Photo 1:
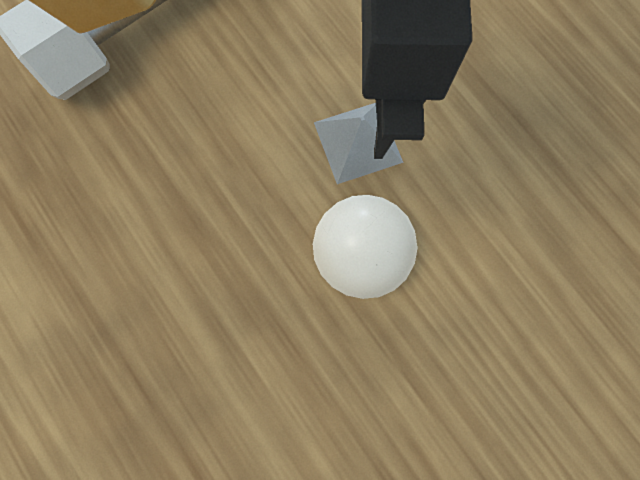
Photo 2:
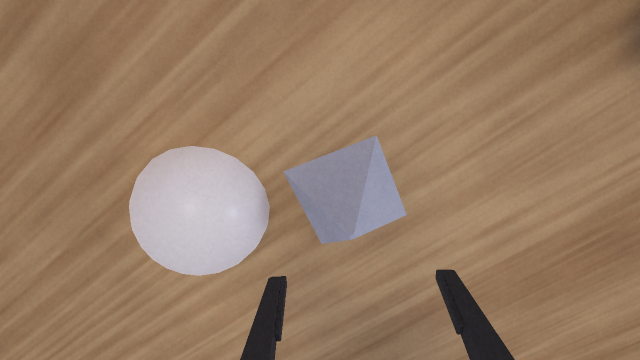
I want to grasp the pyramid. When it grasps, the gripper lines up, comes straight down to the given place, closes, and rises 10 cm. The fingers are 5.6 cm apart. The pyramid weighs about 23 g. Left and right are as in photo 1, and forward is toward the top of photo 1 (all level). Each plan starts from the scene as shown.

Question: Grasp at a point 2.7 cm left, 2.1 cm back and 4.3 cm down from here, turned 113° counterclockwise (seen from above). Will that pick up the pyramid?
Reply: No

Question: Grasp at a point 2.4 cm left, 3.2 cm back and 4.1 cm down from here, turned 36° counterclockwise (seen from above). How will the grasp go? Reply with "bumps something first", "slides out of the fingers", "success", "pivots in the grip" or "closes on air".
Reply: bumps something first

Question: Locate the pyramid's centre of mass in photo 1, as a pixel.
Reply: [359, 136]

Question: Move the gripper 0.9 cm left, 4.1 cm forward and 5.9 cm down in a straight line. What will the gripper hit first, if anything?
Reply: The pyramid
